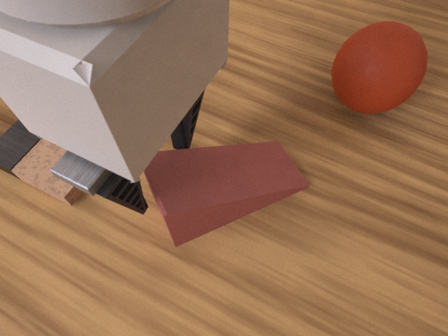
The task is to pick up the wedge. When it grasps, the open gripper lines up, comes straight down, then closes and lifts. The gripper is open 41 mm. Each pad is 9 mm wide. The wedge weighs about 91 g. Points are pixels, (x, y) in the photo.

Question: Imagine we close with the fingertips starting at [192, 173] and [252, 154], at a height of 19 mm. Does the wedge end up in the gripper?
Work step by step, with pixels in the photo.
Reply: Way in: a finger hits the wedge at [183, 165].
Answer: No
